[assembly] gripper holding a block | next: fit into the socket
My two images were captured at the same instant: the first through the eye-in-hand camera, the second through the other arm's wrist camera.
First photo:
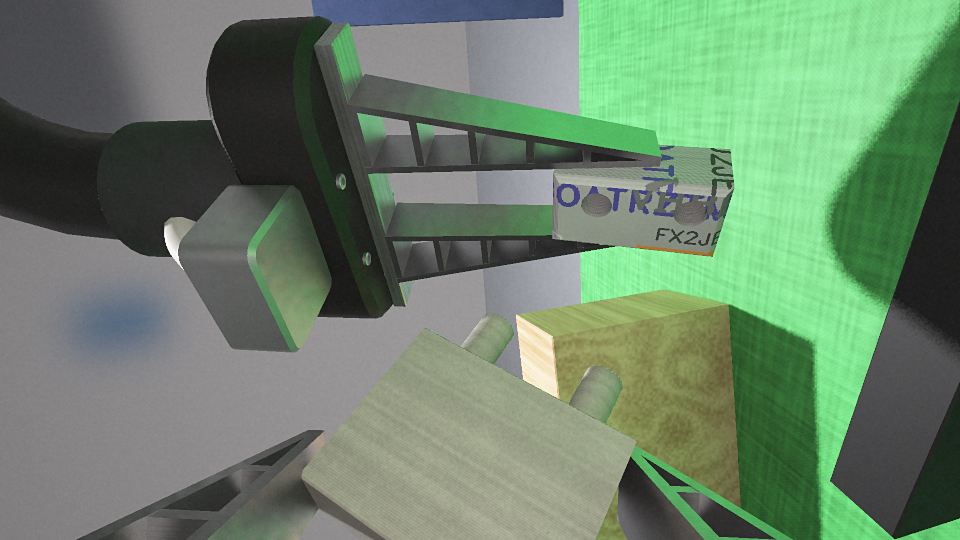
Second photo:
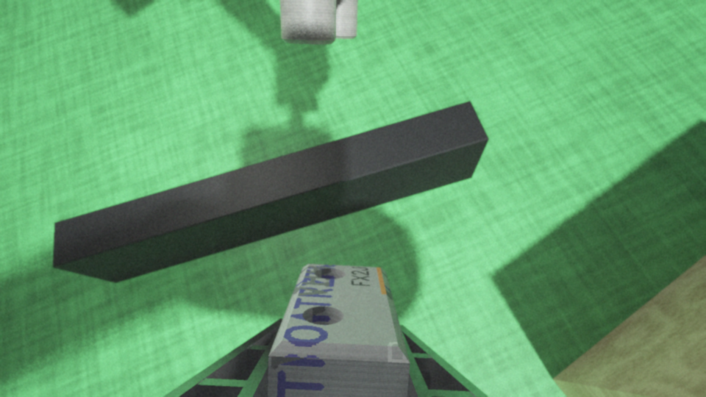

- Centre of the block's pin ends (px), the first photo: (550, 350)
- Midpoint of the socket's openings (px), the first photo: (642, 209)
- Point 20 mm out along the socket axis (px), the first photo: (638, 253)
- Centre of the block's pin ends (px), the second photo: (325, 40)
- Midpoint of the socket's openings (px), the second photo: (327, 291)
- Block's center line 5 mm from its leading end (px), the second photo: (325, 11)
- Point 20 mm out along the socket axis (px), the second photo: (330, 218)
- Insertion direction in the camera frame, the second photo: [-0.06, 0.99, 0.15]
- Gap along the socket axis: 60 mm
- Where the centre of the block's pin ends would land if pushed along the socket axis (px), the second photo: (313, 323)
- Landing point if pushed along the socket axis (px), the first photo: (582, 199)
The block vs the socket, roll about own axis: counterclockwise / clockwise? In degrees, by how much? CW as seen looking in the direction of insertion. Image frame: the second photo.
Clockwise, 7 degrees
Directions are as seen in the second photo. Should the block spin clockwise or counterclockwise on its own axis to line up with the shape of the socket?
Counterclockwise
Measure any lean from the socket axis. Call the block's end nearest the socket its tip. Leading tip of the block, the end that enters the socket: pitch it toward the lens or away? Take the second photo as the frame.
Toward the lens
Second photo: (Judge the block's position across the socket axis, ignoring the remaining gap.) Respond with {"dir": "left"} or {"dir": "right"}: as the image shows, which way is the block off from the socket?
{"dir": "left"}
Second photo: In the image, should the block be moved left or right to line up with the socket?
Right
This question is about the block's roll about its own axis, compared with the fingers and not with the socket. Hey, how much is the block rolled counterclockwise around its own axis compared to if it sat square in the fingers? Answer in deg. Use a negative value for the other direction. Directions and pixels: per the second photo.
0
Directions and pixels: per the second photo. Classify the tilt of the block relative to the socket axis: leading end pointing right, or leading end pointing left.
Right
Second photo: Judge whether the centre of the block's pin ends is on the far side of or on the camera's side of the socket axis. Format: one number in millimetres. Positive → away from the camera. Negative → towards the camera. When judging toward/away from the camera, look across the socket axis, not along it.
-18
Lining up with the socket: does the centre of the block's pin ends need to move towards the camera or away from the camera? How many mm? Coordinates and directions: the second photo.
Away, 18 mm
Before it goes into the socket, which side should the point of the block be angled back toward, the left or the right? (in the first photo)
It should be angled back toward the left.
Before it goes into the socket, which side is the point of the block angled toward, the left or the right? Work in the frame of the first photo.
It's angled toward the right.
